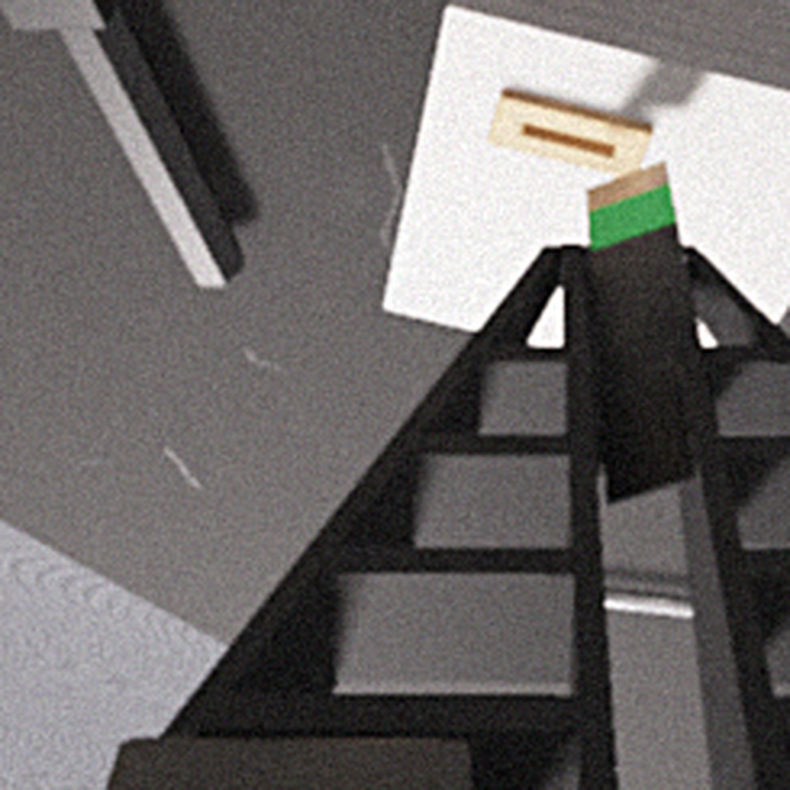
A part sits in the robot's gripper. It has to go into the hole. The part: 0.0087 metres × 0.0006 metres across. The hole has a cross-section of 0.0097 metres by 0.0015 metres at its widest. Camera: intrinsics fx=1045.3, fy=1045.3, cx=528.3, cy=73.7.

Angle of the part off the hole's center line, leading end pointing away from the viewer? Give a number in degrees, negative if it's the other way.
14

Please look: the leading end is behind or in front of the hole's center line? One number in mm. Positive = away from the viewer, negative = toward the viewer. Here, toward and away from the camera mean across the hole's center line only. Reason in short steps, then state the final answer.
Leading end at [625, 176], hole at [568, 140]
Gap along the axis ≈ 3.1 mm
Pushed straight in, it lands at [627, 153]
Its miss has a component of 6.3 px away from the viewer
Scale that way ≈ 6.86 px/mm
Offset = 6.3 / 6.86 = 0.9 mm
=> 0.9

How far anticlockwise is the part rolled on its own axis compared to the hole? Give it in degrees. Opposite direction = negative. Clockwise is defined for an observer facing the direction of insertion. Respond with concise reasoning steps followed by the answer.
Across its leading end, its midline runs from [585, 190] to [666, 161]
Matched to the hole, that would run from [583, 167] to [667, 184]
So it's rolled about 37° anticlockwise
=> 37

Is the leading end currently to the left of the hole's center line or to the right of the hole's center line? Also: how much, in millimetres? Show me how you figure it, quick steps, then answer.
Leading end at [625, 176], hole at [568, 140]
Gap along the axis ≈ 3.1 mm
Pushed straight in, it lands at [627, 153]
Its miss has a component of 60.1 px to the right
Scale that way ≈ 9.89 px/mm
Offset = 60.1 / 9.89 = 6.1 mm
=> 6.1 mm right

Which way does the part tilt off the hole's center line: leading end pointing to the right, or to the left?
Left

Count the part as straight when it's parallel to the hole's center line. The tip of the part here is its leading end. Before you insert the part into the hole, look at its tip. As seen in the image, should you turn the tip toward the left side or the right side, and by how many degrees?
The right side, 6 degrees

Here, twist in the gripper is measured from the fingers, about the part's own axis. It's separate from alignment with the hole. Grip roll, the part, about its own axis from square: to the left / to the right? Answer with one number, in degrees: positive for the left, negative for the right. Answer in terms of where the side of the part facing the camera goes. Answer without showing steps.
24

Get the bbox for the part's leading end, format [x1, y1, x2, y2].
[584, 158, 668, 193]

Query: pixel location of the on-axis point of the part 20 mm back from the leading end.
[643, 313]

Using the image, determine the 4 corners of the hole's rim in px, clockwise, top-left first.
[524, 123], [616, 146], [612, 156], [520, 134]
